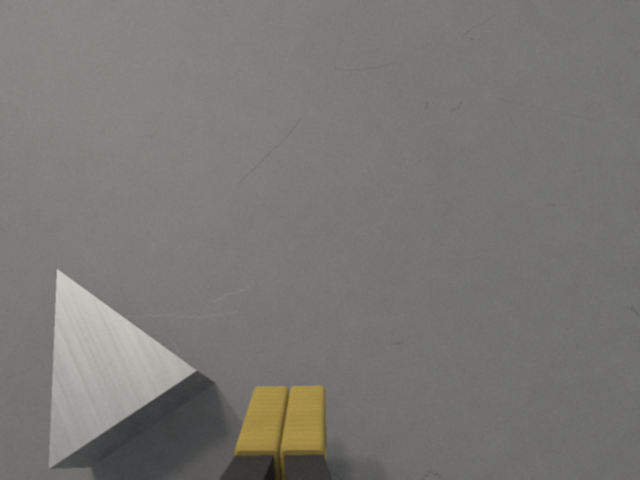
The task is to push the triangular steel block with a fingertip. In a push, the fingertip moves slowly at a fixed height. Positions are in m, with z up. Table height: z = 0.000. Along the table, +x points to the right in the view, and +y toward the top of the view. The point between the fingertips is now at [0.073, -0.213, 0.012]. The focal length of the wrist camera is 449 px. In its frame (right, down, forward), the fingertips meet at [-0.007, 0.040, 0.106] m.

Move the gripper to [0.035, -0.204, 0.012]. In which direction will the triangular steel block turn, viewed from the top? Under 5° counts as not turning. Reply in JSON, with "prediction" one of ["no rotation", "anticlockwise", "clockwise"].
{"prediction": "anticlockwise"}
